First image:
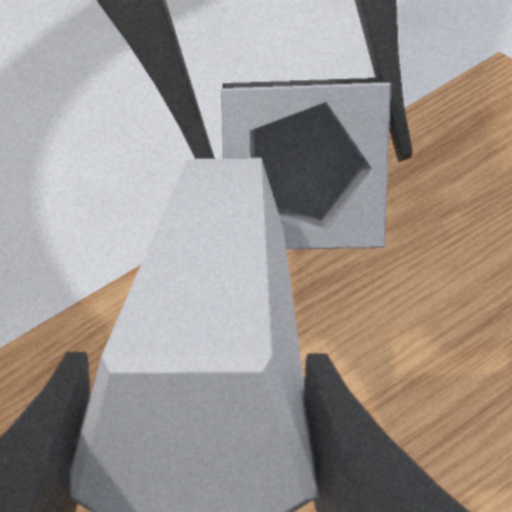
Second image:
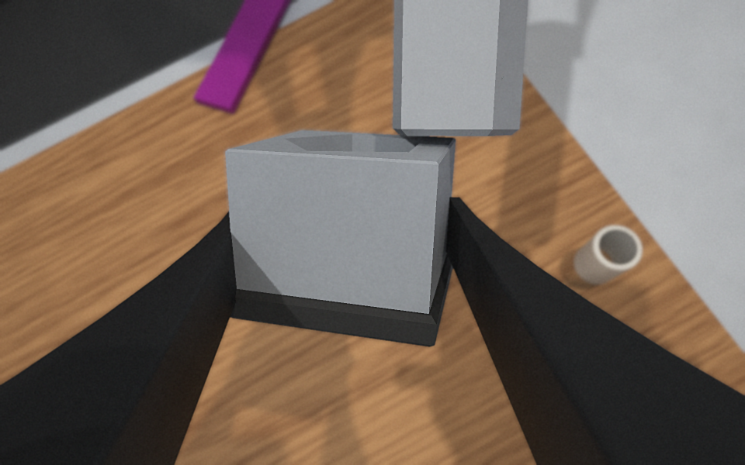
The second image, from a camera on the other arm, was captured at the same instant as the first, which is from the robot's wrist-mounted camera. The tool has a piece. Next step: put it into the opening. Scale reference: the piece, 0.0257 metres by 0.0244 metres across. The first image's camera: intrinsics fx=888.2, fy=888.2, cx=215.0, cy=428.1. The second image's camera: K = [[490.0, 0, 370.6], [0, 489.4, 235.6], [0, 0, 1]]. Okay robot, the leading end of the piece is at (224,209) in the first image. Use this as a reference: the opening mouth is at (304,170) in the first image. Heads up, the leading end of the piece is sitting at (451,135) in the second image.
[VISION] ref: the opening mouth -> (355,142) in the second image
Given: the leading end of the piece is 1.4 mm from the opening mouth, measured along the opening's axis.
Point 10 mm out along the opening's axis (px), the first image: (305,174)
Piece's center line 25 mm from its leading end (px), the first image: (221,236)
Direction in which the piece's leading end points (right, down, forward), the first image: [0.04, -0.43, 0.90]
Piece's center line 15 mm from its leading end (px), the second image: (454,54)
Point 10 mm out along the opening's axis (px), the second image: (356,87)
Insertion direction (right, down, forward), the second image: [-0.02, 0.95, 0.31]
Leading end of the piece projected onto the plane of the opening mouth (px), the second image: (451,142)
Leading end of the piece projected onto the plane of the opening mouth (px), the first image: (225,208)

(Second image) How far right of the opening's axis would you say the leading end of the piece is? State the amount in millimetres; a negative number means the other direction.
18.5

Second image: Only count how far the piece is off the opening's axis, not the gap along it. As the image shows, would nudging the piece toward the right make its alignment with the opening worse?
Yes

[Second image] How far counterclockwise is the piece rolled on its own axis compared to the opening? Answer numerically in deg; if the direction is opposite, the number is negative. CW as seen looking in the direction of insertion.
-19

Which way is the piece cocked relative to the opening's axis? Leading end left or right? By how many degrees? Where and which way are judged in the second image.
1° right

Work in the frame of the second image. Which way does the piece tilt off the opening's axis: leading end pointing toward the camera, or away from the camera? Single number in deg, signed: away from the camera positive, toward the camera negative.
-5

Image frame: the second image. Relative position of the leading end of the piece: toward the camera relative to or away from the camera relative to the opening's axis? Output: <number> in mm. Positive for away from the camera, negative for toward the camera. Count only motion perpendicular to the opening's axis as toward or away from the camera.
4.7
